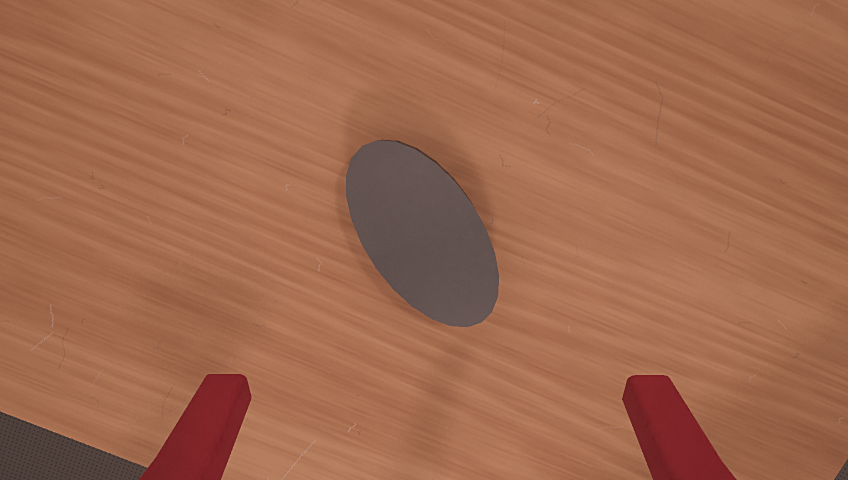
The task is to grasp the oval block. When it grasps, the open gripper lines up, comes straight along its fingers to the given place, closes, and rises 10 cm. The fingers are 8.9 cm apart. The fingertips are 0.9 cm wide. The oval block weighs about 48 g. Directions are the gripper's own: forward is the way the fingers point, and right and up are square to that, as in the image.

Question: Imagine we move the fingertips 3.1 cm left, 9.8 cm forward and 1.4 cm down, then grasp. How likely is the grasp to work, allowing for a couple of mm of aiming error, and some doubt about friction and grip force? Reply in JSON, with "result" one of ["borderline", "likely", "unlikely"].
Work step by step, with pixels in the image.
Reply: Open fingertips: (251, 230) and (468, 230)
Their height above the table: 0.5 cm
Way in: a finger hits the oval block at (491, 260).
Answer: {"result": "unlikely"}
